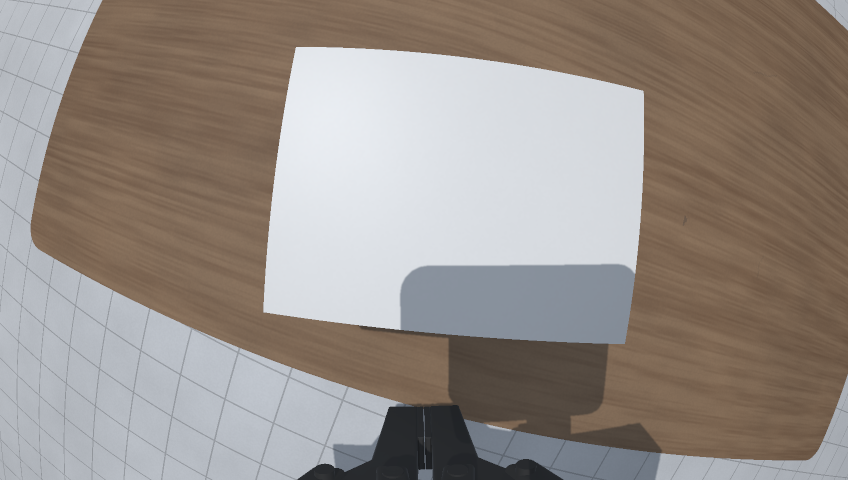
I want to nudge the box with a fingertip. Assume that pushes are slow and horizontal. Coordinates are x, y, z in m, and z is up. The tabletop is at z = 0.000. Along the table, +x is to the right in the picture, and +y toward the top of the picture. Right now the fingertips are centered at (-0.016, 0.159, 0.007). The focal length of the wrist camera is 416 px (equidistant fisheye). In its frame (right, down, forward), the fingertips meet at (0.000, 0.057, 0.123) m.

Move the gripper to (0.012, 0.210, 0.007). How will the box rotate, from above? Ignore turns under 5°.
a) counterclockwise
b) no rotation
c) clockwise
a

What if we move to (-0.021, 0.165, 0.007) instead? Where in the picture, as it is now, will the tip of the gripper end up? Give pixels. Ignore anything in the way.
(406, 402)

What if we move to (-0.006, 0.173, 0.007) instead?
(455, 380)
